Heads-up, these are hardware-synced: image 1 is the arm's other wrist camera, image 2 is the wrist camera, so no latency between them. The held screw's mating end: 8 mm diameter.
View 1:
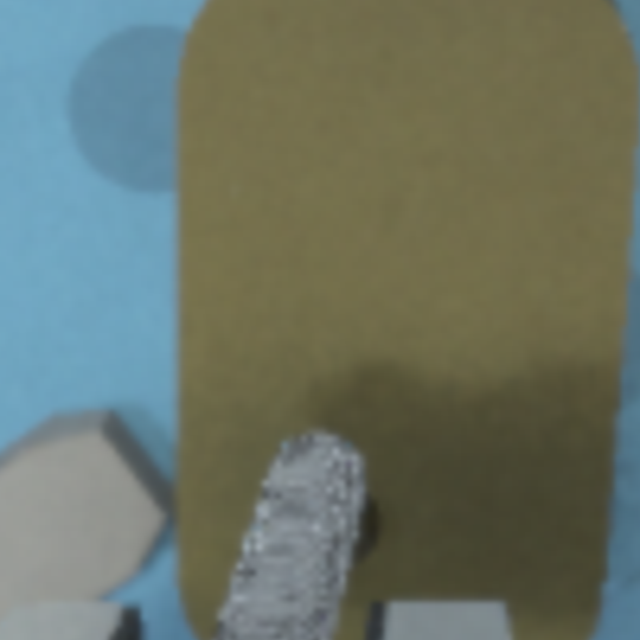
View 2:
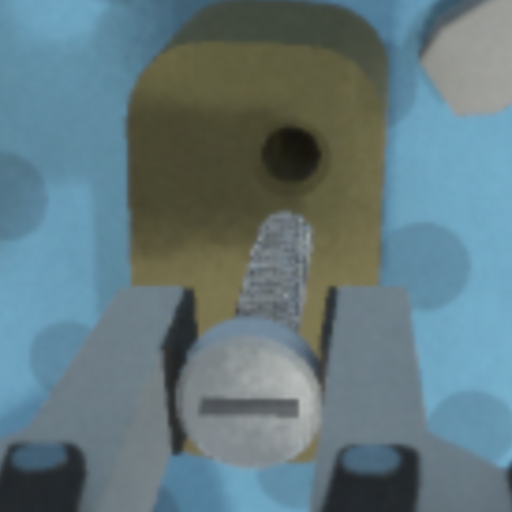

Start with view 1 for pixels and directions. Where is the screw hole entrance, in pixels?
(330, 531)

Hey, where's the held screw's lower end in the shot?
(318, 475)

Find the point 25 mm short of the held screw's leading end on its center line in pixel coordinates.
(282, 604)

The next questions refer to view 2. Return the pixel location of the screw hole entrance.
(290, 158)

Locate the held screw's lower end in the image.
(285, 238)

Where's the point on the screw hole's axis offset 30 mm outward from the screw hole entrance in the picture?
(268, 230)

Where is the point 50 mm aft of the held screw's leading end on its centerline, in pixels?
(250, 394)

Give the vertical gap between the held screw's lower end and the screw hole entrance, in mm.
9.9 mm

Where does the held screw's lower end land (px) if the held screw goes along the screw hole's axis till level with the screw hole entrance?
(291, 214)

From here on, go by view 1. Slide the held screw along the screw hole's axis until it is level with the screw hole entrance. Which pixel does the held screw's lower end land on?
(327, 437)

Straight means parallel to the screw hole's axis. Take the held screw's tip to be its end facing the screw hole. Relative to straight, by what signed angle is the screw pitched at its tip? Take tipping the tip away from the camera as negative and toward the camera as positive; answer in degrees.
+2°

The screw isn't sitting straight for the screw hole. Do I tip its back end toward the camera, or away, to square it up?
Toward

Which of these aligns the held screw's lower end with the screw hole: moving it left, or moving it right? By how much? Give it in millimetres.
Right, 2.1 mm

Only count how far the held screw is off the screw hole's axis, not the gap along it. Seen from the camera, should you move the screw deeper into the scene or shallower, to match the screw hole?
Deeper

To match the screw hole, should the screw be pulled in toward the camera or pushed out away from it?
Pushed out
